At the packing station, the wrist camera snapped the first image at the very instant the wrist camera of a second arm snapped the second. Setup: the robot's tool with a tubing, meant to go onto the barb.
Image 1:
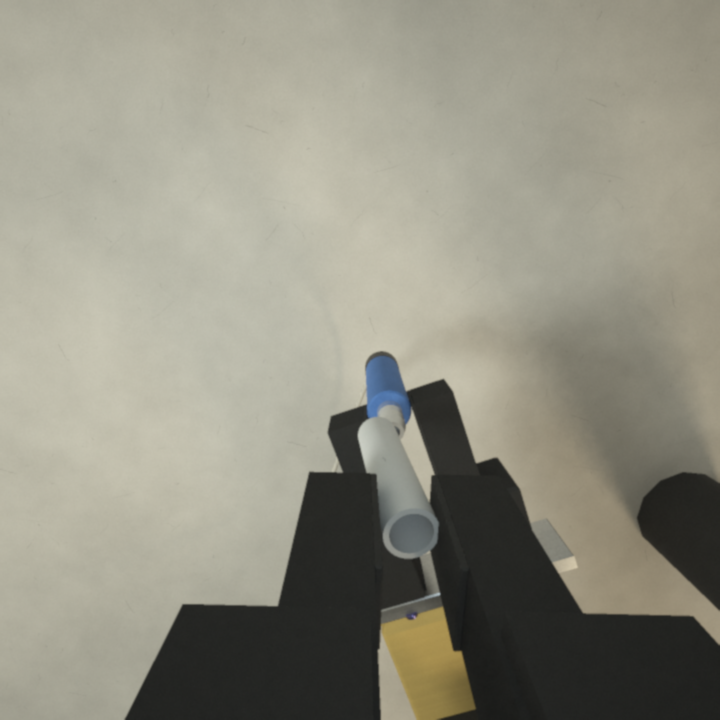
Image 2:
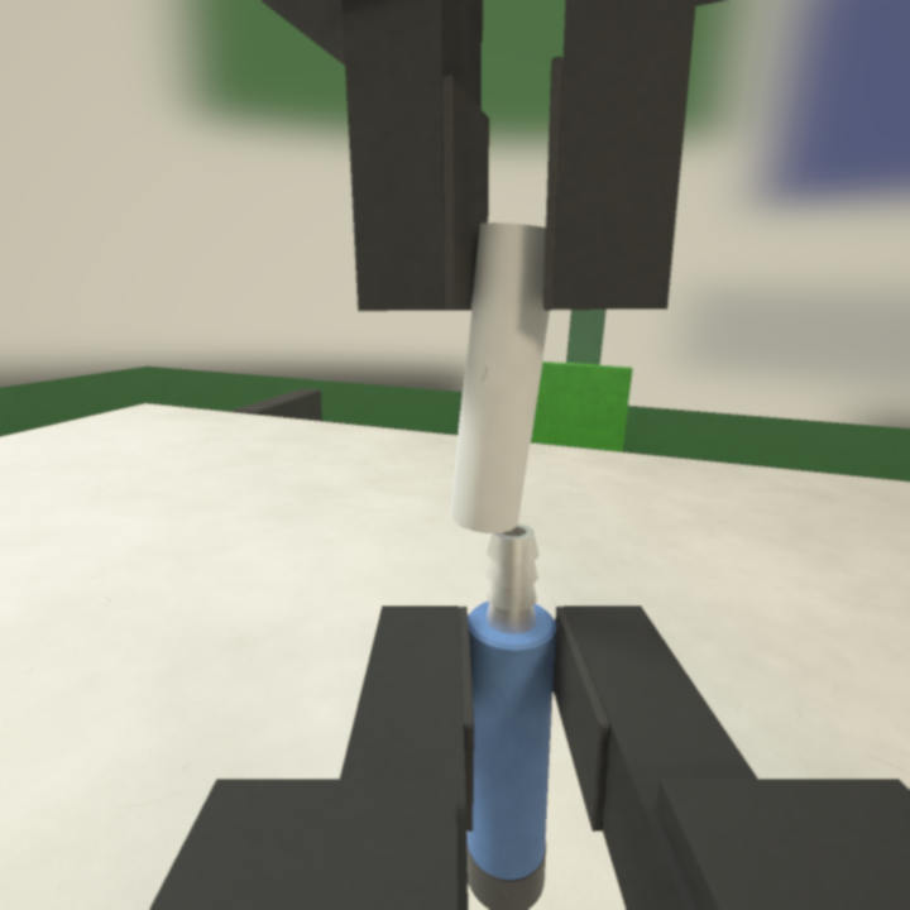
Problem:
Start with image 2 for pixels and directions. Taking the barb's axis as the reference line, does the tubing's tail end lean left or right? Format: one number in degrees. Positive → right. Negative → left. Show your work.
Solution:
Leading end at (484, 518)
30 mm back along its center line: (507, 335)
If it were straight, that would be at (485, 334)
The difference has a component of 21.8 px right
At about 6.67 px/mm, that's 21.8 / 6.67 = 3.3 mm
Its tail end leans asin(3.3 / 30) = 6° that way, so its leading end points left
Final answer: 6

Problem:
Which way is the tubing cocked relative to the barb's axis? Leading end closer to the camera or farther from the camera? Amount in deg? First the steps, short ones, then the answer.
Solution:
If it were straight, the tubing would be seen about 67° from end-on
It's seen about 65° from end-on
Its tail end leans 67 - 65 = 2° closer to the camera, so its leading end points farther from the camera
Final answer: 2° farther

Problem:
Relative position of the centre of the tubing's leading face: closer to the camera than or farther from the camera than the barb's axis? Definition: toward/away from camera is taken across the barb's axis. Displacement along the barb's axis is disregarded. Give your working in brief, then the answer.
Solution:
Image 2: leading end at (484, 518), barb at (513, 531)
Image 1: leading end at (376, 434), barb at (393, 432)
Let g be the gap along the axis, d the offset away from image 2's camera, and s the offset to the right in image 2
s ≈ -4.8 mm
In image 2 it looks 1.9 mm out along the axis: 0.91 g + 0.41 d + 0.01 s = 1.9
In image 1 it looks -0.3 mm out along the axis: 0.42 g - 0.9 d - 0.06 s = -0.3
Solving: g = 1.5 mm, d = 1.4 mm
Final answer: farther
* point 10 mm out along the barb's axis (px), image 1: (395, 447)
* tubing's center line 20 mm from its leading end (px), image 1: (388, 468)
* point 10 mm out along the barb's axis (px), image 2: (514, 472)
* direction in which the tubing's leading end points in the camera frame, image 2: [-0.10, 0.95, 0.30]
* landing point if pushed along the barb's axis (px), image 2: (484, 526)
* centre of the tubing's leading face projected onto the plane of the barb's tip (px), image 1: (376, 431)

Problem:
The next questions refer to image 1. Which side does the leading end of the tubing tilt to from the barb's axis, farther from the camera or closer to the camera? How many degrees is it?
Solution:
2° closer

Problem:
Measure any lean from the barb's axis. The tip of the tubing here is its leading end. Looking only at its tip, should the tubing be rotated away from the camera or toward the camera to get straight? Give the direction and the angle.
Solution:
Away from the camera, 2°
